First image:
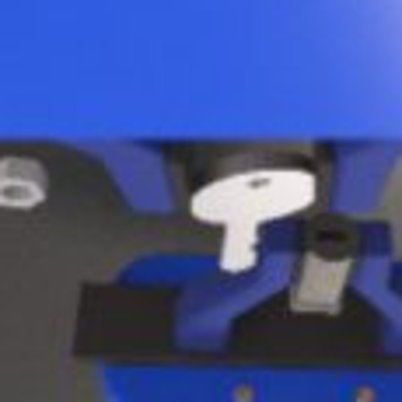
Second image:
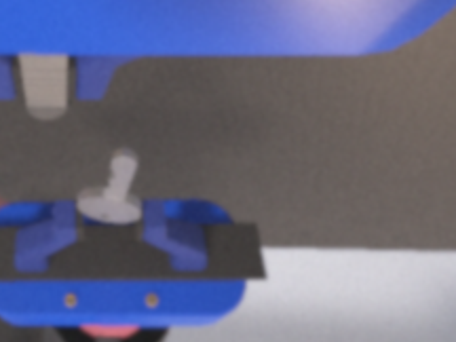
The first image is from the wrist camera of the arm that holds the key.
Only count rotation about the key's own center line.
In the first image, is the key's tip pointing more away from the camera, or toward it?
away

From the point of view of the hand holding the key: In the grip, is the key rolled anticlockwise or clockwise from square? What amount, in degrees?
9.7 degrees anticlockwise

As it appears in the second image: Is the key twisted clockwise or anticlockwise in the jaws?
clockwise
